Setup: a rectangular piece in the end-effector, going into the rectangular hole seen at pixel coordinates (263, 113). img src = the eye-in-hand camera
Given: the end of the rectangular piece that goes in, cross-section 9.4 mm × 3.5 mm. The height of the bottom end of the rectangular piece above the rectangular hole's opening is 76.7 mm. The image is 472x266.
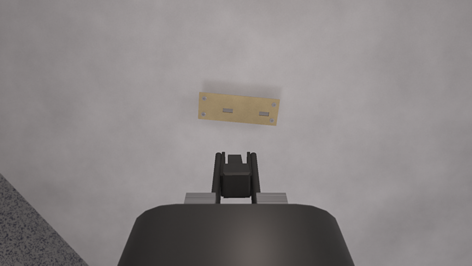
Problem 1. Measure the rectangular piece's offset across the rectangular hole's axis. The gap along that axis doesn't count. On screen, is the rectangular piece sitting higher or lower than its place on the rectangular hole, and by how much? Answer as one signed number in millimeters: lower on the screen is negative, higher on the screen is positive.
-14.9 mm

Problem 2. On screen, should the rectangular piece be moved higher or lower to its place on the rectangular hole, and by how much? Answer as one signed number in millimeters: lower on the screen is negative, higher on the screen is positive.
+14.9 mm

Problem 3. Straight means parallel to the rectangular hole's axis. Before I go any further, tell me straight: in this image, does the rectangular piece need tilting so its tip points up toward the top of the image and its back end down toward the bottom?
Yes

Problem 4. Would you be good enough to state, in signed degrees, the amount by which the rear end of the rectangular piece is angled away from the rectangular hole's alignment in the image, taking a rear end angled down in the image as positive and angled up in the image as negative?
-7.6°

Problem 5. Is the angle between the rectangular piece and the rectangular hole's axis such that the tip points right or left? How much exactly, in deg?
2.2° left

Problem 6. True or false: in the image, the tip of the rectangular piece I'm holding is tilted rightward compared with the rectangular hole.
False

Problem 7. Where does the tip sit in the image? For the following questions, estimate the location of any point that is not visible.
[234, 156]

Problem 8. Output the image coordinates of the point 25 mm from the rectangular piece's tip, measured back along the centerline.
[235, 167]

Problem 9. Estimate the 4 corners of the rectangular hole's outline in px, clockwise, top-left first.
[259, 111], [269, 112], [268, 116], [258, 115]

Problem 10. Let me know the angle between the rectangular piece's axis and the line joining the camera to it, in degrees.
14.9

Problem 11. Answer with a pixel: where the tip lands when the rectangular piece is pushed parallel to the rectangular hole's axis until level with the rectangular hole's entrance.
[235, 128]
